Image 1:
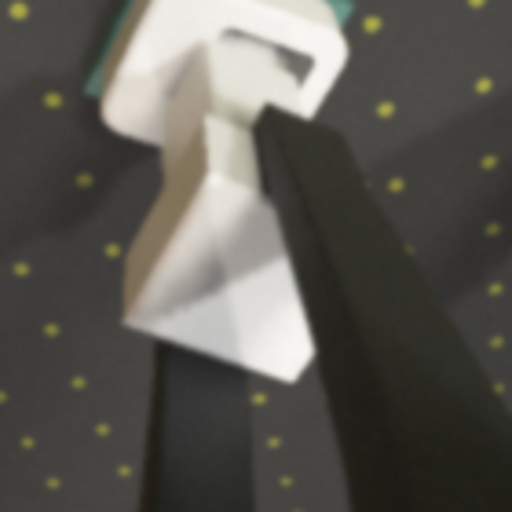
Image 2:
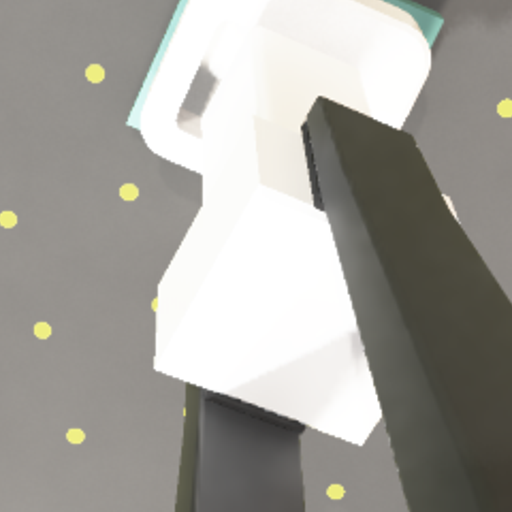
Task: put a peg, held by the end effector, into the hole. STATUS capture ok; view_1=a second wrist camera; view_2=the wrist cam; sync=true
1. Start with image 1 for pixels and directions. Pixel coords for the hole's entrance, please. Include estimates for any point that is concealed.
[249, 82]

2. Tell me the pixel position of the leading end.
[229, 100]

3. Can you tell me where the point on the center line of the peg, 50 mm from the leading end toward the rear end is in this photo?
[246, 227]

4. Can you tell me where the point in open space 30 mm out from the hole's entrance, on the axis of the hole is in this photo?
[268, 170]

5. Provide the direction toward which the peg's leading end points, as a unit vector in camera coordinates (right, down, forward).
[-0.02, -0.42, 0.91]

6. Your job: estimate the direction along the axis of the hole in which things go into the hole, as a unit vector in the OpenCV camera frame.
[-0.07, -0.56, 0.82]

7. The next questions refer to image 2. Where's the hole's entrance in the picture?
[253, 97]

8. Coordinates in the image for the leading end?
[280, 96]

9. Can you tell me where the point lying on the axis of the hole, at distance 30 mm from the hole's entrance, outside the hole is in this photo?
[252, 151]

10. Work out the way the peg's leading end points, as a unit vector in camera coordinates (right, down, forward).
[-0.02, -0.42, 0.91]

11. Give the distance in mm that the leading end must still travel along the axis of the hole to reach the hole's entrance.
4.2 mm

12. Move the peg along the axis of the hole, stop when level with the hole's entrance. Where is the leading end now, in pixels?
[280, 90]

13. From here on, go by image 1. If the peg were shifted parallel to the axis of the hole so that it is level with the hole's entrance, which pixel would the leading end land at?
[227, 88]

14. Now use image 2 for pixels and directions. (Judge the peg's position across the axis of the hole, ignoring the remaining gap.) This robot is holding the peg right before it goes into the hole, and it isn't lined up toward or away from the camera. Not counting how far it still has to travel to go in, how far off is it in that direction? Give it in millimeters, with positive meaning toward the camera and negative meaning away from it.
+1.2 mm

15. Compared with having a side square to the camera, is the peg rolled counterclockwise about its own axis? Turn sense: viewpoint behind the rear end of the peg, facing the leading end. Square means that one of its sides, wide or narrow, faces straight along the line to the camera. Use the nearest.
No

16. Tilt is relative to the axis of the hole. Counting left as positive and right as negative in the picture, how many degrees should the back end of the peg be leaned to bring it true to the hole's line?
2.5°

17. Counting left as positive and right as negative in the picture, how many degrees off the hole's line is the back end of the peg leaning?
-2.5°

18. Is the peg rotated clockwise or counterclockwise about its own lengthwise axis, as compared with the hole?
Clockwise

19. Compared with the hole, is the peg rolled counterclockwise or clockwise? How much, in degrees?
Clockwise, 2.1 degrees

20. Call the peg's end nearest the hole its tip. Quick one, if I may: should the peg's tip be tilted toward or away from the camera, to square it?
Away

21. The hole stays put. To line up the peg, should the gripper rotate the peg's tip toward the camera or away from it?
Rotate the tip 9.5° away from the camera.

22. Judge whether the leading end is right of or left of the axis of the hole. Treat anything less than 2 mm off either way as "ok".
Right

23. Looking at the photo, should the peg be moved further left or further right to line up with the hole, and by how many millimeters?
Further left, 4.9 mm

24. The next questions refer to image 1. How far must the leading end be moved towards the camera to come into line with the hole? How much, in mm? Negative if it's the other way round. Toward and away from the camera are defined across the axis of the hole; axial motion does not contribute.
0.4
